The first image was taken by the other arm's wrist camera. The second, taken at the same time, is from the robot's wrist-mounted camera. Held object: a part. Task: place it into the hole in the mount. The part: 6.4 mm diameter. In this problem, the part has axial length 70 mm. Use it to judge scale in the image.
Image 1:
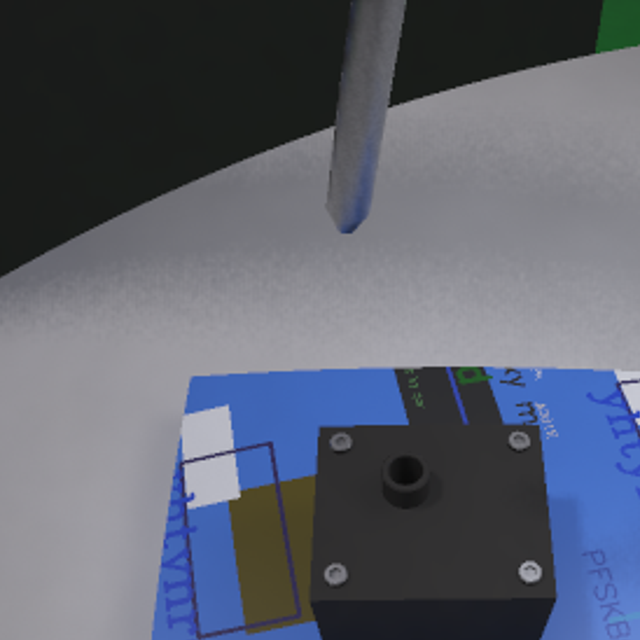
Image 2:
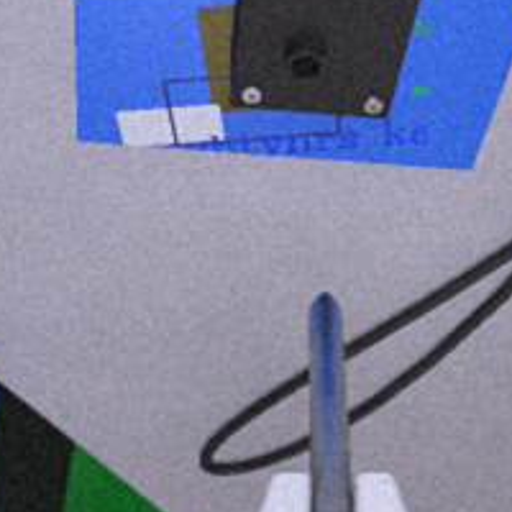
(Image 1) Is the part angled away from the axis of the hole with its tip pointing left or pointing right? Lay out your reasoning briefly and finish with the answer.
Tip at (345, 229)
30 mm back along its center line: (372, 43)
If it were straight, that would be at (329, 50)
The difference has a component of 42.5 px right
At about 8.33 px/mm, that's 42.5 / 8.33 = 5.1 mm
Its tail end leans asin(5.1 / 30) = 10° that way, so its tip points left
Final answer: left
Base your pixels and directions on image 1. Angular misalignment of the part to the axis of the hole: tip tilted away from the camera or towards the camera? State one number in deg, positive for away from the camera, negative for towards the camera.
-4
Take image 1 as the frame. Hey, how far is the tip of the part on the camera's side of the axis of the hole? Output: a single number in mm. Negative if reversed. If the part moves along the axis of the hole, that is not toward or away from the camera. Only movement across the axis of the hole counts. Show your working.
Image 1: tip at (345, 229), hole at (405, 470)
Image 2: tip at (324, 297), hole at (305, 68)
Let g be the gap along the axis, d the offset away from image 1's camera, and s the offset to the right in image 1
s ≈ -7.7 mm
In image 1 it looks 36.1 mm out along the axis: 0.55 g + 0.84 d + 0.03 s = 36.1
In image 2 it looks 45.6 mm out along the axis: 0.59 g - 0.14 d - 0.8 s = 45.6
Solving: g = 66.7 mm, d = -0.4 mm
Final answer: +0.4
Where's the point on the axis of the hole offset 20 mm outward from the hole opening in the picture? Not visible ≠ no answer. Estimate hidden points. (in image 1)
(403, 413)
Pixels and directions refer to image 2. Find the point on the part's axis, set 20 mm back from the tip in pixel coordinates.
(327, 372)
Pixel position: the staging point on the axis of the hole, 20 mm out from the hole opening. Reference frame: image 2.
(310, 117)
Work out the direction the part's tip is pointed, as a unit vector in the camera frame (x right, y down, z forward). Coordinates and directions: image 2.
[-0.03, -0.50, 0.87]
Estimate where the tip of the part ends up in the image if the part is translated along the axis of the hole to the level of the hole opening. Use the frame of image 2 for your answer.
(305, 92)
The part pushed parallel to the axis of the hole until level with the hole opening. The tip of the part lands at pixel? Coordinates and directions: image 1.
(370, 474)
